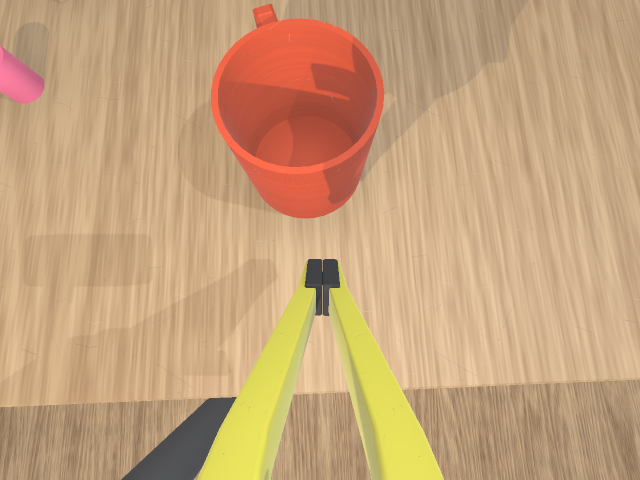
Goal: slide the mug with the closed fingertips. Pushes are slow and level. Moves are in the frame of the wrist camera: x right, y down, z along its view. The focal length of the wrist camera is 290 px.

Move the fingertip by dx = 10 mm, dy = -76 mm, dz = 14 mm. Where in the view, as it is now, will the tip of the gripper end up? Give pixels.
[339, 131]

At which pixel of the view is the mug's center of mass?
[300, 134]

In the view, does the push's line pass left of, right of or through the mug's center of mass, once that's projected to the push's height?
Right of it

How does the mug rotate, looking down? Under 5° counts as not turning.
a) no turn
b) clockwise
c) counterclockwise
c

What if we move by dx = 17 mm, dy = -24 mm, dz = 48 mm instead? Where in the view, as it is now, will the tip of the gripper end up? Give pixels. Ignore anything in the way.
[347, 229]

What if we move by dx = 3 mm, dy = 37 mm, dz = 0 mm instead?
[328, 345]

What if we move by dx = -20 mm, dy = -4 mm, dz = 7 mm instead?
[284, 262]

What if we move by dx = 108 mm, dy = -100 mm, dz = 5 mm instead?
[529, 79]

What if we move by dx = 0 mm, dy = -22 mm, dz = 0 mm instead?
[322, 229]

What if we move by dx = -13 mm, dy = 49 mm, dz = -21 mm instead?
[293, 393]

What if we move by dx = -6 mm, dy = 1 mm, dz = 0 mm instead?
[309, 275]

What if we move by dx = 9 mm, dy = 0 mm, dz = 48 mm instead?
[335, 264]
